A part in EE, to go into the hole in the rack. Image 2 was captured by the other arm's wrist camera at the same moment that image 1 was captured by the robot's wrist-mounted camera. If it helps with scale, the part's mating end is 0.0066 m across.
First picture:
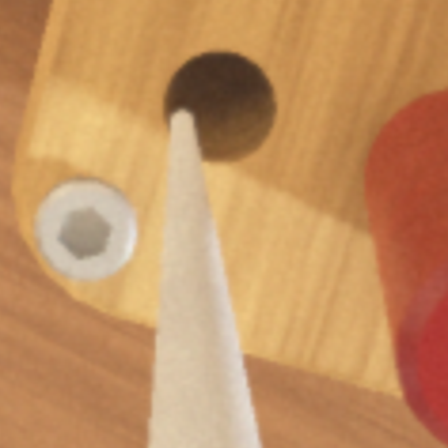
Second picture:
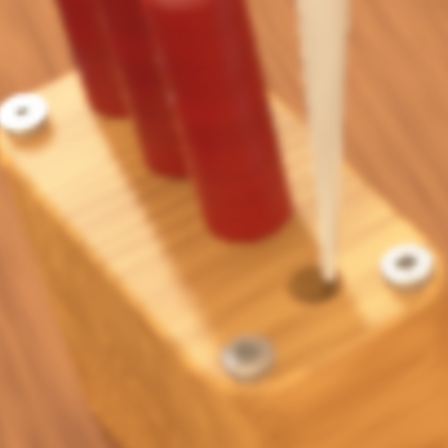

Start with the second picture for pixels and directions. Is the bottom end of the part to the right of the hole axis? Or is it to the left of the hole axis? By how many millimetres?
1.8 mm right

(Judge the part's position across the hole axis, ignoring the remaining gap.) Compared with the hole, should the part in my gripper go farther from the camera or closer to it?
It should go farther from the camera.

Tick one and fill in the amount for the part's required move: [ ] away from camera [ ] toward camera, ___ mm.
Away from camera, 1.5 mm

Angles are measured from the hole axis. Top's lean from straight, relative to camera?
12° away from the camera.

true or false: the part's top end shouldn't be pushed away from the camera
true

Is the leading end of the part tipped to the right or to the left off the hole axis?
Left
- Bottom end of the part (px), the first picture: (182,121)
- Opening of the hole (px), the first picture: (219,107)
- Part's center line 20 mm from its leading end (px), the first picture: (193,292)
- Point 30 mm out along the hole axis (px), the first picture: (216,234)
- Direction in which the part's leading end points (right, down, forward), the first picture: [-0.05, -0.67, 0.74]
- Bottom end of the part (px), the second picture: (329,277)
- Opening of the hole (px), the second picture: (315,284)
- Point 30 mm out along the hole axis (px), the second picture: (270,88)
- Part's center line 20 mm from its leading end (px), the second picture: (325,124)
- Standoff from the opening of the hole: 2.0 mm
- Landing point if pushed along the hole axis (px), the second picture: (331,289)
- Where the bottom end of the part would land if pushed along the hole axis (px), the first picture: (182,113)
